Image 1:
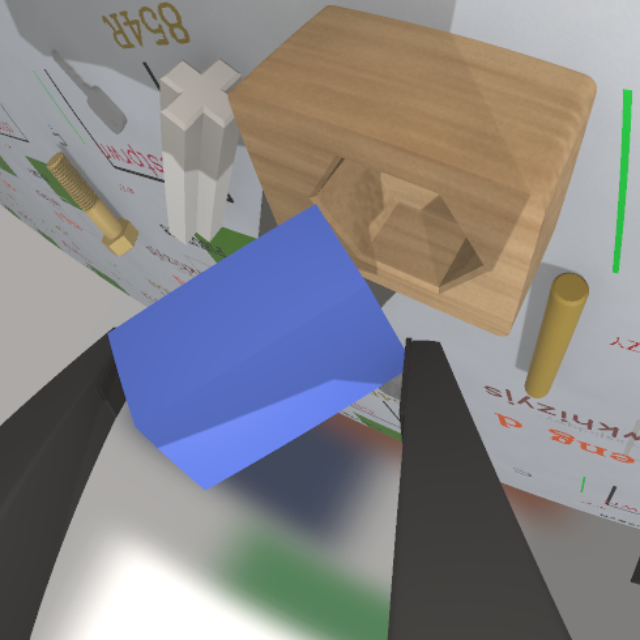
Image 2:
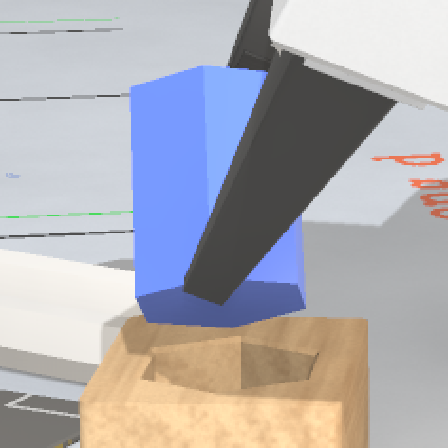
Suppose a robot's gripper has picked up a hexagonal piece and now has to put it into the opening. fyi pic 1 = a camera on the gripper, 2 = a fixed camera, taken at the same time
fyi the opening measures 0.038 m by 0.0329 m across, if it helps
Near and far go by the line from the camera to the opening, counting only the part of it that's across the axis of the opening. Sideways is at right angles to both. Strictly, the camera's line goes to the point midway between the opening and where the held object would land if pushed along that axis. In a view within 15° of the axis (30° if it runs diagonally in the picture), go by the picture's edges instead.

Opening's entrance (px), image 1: (392, 232)
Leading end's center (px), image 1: (361, 285)
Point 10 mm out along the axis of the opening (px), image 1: (367, 272)
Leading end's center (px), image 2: (221, 303)
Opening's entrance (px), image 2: (228, 363)
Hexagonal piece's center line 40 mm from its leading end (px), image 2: (214, 114)
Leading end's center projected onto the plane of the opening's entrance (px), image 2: (222, 363)
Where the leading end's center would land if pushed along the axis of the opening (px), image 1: (393, 236)
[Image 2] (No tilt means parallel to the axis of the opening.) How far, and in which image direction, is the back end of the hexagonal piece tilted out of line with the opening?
2° to the left
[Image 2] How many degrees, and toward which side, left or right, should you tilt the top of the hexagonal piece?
2 degrees, right
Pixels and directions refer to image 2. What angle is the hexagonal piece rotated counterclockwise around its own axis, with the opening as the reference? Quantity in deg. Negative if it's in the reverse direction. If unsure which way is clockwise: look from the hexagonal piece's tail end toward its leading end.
2
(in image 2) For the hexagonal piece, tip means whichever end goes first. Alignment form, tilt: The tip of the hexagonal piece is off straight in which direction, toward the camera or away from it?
The tip is off straight by 31° toward the camera.
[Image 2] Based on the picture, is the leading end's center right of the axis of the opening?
No
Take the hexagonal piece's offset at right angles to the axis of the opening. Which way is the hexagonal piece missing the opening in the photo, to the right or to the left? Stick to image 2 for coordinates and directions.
It's missing it to the left.
